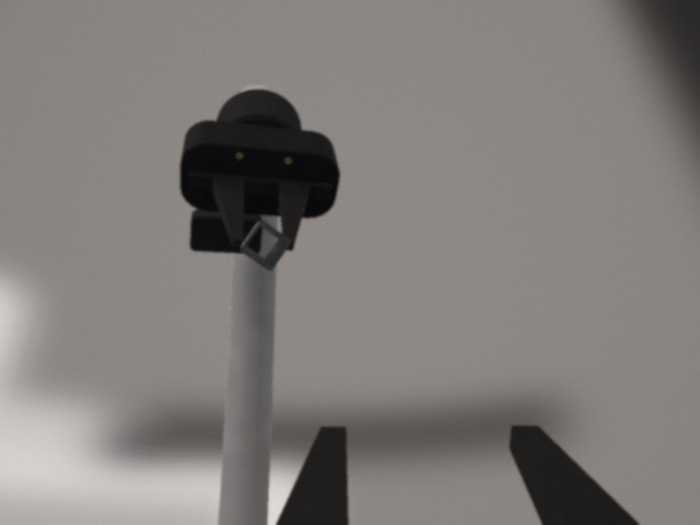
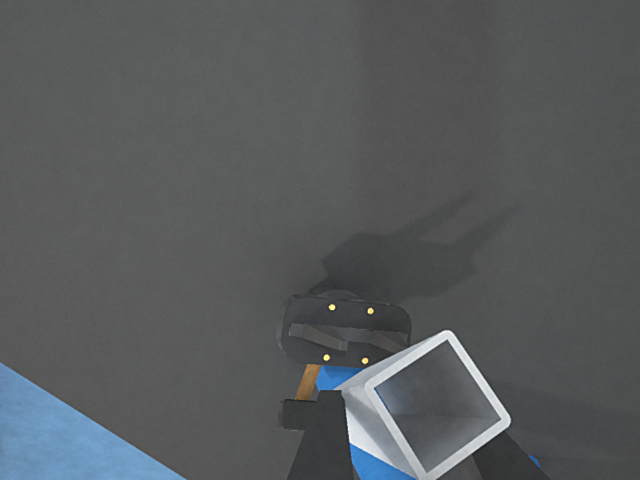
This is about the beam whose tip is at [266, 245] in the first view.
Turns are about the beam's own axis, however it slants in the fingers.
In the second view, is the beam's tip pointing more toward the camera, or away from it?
away
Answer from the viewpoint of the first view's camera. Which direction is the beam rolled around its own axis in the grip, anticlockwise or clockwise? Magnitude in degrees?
clockwise, 32°
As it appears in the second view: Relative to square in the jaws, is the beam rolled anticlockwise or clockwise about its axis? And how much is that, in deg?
anticlockwise, 32°
